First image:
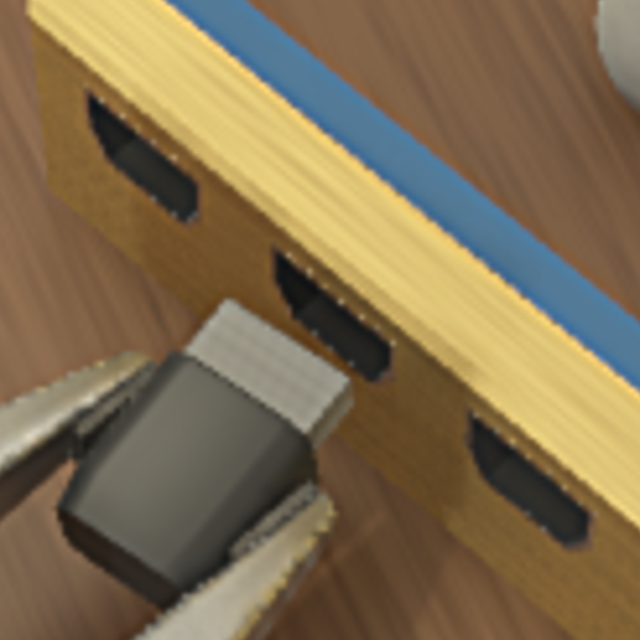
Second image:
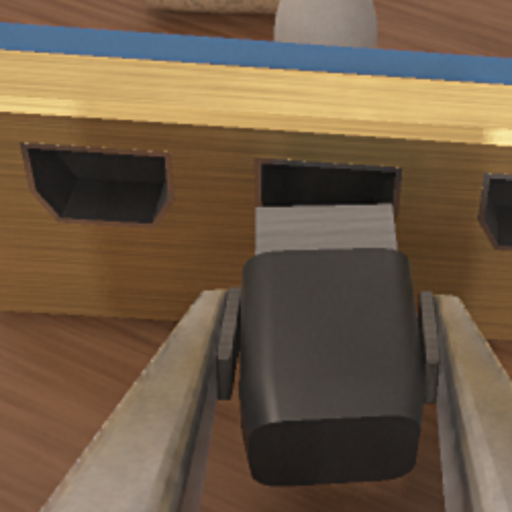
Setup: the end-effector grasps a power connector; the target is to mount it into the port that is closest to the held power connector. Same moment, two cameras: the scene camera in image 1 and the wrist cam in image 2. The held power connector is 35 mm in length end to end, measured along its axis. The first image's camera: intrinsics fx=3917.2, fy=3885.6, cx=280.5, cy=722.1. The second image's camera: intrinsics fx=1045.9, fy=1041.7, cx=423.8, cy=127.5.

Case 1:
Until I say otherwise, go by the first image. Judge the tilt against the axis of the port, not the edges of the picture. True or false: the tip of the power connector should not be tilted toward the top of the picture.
True
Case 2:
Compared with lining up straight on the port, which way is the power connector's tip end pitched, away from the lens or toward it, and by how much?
Toward the lens, 3°
